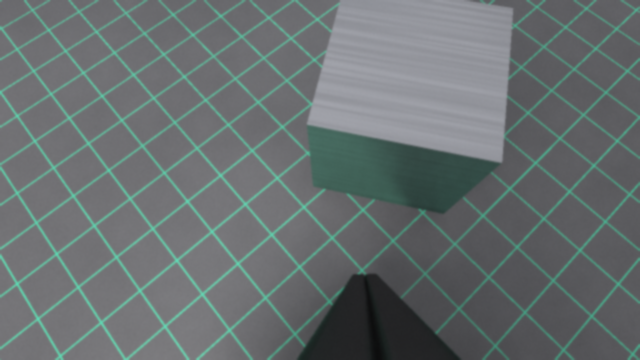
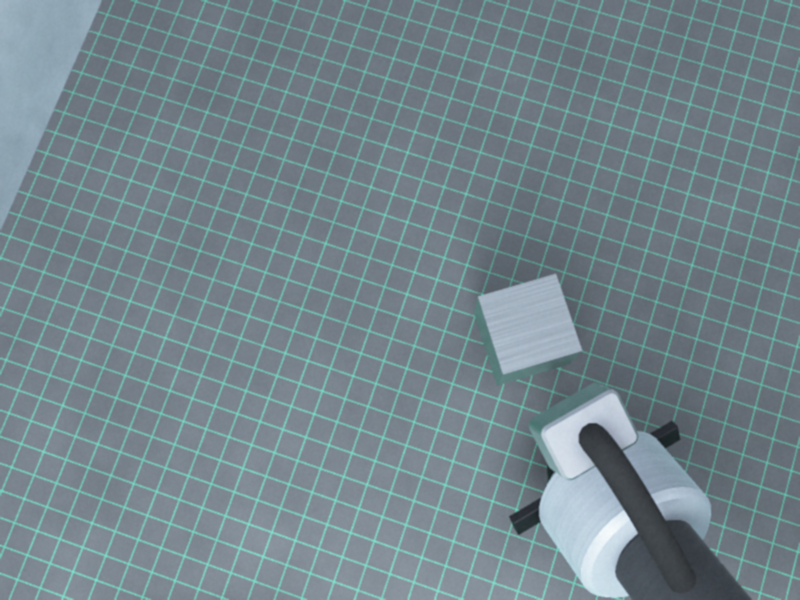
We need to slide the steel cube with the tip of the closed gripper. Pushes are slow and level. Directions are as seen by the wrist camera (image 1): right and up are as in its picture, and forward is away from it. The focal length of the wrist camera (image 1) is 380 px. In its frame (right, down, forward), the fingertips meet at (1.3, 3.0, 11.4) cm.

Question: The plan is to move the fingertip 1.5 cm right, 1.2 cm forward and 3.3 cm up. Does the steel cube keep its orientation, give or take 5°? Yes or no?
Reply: No
